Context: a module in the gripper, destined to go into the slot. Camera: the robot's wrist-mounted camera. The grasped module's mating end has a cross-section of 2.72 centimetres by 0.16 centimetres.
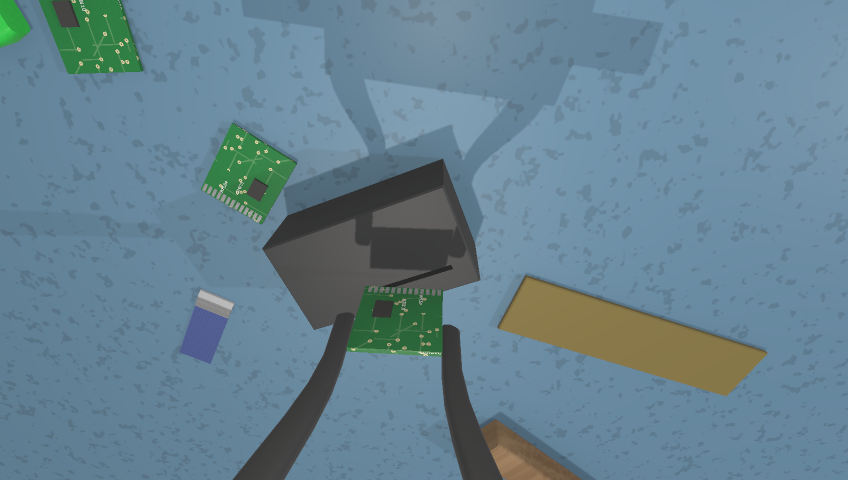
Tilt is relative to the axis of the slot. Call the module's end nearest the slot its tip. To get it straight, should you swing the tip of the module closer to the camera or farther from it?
closer
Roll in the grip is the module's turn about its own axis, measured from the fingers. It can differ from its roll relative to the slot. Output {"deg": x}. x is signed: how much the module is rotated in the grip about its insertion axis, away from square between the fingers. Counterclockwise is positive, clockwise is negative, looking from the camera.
{"deg": 6}
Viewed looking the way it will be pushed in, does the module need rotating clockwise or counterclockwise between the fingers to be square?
clockwise
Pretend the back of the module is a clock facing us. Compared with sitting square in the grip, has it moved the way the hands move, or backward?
It has moved backward, 6°.
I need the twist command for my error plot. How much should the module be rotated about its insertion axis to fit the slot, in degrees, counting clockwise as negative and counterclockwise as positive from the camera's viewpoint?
23°
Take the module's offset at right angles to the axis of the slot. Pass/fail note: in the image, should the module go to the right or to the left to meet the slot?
To the right
